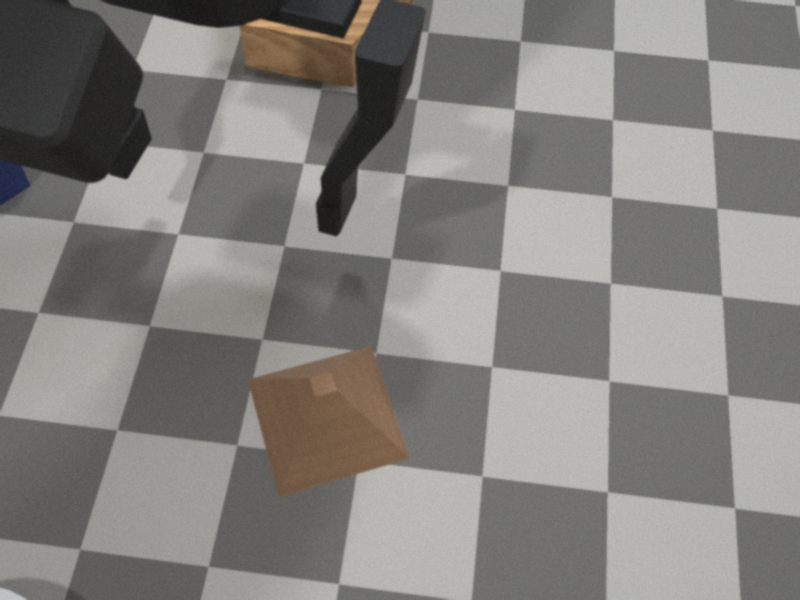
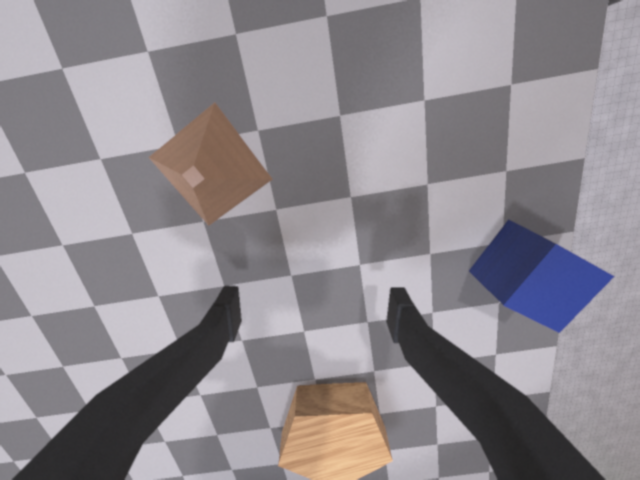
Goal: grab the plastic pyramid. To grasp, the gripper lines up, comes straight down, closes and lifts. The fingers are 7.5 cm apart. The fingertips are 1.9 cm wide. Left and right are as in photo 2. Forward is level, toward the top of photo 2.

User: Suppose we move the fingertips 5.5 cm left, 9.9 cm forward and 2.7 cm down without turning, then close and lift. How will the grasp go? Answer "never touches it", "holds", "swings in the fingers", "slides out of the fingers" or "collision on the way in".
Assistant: never touches it

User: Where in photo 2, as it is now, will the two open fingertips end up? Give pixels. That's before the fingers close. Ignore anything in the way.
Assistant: (116, 93) and (276, 96)

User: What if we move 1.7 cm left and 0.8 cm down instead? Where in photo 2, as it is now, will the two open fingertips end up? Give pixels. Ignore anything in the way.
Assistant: (211, 295) and (352, 296)

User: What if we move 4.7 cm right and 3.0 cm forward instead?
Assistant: (335, 249) and (492, 250)
